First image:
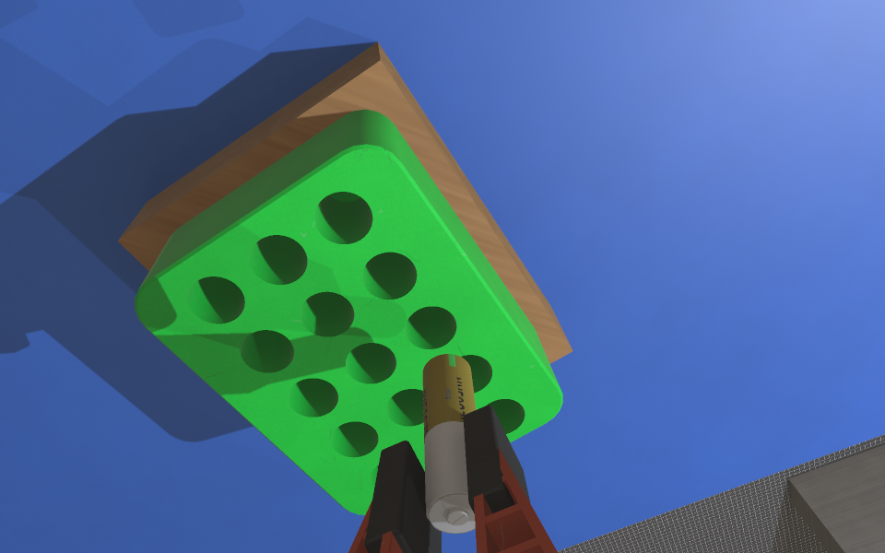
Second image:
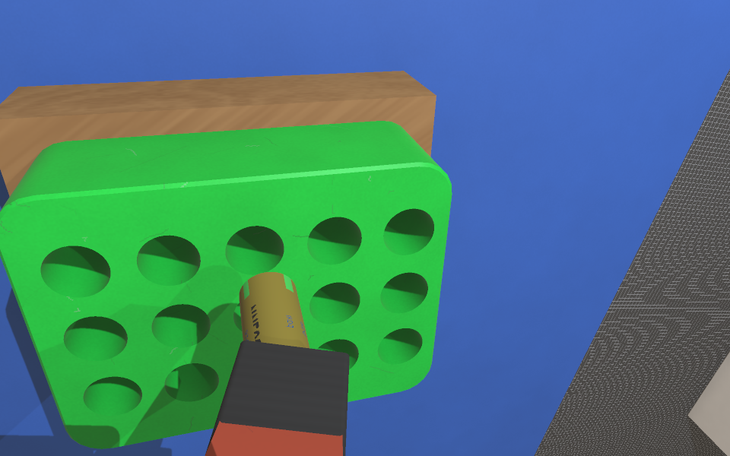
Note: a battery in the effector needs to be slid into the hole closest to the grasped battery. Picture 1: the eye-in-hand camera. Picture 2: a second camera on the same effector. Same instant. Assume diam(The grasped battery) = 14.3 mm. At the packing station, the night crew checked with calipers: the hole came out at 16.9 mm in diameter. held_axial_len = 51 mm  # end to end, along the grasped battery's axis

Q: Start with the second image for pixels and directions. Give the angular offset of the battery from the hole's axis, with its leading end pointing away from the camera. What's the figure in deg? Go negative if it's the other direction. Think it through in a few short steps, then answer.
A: If it were straight, the battery would be seen about 37° from end-on
It's seen about 42° from end-on
Its tail end leans 42 - 37 = 5° away from the camera, so its leading end points toward the camera
Answer: -5

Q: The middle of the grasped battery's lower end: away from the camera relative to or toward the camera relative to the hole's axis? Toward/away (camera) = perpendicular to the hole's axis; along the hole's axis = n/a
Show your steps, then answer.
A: The second image: leading end at (267, 293), hole at (255, 250)
The first image: leading end at (446, 372), hole at (431, 328)
Let g be the gap along the axis, d the offset away from the second image's camera, and s the offset to the right in the second image
s ≈ 1.4 mm
In the second image it looks 11.0 mm out along the axis: 0.54 g + 0.84 d - 0.01 s = 11.0
In the first image it looks 2.4 mm across the axis (right is positive): -0.88 d + 0.48 s = 2.4
Solving: g = 23.5 mm, d = -2.0 mm
Answer: Toward
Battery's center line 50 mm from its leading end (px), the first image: (457, 514)
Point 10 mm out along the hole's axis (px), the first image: (434, 346)
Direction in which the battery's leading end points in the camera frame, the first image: [-0.04, -0.51, 0.86]
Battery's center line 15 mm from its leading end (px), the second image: (274, 335)
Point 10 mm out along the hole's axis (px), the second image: (258, 270)
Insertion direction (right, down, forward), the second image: [-0.26, -0.48, 0.84]
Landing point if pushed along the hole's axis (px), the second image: (258, 244)
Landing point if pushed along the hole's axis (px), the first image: (438, 327)

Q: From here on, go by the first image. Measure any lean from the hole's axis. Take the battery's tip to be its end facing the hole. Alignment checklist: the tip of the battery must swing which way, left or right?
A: left

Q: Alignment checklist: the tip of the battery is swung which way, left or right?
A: right
